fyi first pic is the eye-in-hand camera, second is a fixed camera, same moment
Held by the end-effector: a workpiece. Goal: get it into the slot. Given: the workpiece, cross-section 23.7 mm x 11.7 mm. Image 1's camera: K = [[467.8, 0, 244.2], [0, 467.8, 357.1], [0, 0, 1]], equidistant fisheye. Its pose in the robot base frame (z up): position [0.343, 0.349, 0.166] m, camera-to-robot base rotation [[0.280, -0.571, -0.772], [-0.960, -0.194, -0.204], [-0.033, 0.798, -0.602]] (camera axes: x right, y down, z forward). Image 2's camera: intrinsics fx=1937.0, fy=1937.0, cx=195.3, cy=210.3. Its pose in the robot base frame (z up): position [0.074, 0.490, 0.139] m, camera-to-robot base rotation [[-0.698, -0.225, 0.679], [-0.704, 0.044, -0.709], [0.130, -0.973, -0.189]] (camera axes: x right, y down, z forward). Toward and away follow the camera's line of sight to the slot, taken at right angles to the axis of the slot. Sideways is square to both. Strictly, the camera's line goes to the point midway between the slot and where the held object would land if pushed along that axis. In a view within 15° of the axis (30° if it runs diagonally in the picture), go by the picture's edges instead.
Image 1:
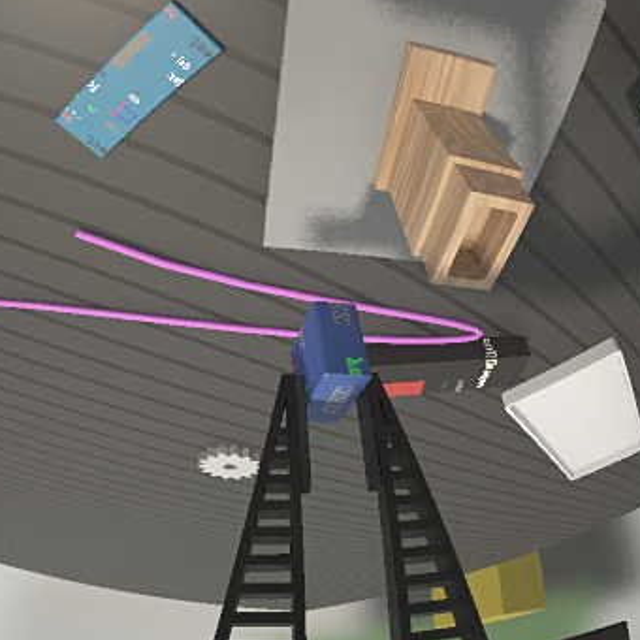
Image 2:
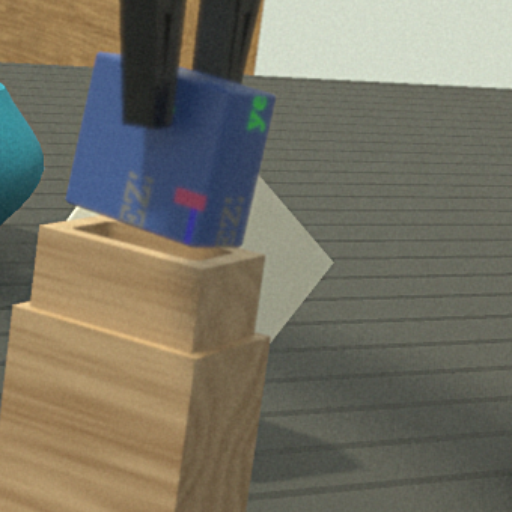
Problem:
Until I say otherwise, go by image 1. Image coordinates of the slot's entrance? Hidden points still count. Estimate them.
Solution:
[481, 245]
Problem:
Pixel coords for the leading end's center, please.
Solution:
[321, 330]
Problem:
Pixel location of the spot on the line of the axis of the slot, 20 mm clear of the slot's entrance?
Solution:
[506, 299]
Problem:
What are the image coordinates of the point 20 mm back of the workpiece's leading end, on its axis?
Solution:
[332, 396]
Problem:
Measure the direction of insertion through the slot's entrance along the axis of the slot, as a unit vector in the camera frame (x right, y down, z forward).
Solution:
[0.03, -0.80, 0.60]
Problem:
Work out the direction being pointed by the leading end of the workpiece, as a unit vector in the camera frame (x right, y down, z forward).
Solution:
[-0.04, -0.83, 0.55]
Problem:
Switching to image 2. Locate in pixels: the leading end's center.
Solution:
[152, 224]
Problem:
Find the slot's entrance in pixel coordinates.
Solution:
[152, 240]
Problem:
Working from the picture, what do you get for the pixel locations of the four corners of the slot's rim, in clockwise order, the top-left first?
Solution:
[68, 227], [112, 220], [237, 252], [195, 261]
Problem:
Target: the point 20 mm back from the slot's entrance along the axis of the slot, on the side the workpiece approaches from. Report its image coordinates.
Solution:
[168, 119]
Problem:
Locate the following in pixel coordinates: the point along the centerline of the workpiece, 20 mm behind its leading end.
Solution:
[184, 82]
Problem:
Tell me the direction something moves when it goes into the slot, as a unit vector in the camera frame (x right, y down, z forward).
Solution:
[-0.13, 0.97, 0.19]
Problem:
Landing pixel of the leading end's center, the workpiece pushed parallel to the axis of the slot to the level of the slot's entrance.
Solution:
[141, 310]
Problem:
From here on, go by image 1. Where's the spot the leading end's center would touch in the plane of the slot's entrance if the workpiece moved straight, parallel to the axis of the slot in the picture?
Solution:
[318, 296]
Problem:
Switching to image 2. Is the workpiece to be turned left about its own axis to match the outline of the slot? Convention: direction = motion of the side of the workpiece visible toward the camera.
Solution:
no
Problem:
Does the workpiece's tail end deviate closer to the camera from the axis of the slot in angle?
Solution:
no
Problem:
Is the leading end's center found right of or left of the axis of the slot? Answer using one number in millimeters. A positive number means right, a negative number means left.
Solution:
-0.3
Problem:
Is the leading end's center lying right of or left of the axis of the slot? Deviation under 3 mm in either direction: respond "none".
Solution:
none
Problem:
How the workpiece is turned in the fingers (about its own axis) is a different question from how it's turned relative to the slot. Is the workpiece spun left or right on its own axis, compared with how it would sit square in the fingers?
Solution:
left
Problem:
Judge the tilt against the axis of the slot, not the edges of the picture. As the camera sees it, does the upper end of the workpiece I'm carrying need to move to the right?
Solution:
No
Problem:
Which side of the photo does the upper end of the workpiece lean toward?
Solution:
The right.
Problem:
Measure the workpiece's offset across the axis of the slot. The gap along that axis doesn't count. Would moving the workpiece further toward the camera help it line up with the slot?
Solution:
No
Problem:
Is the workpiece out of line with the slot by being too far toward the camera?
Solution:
Yes
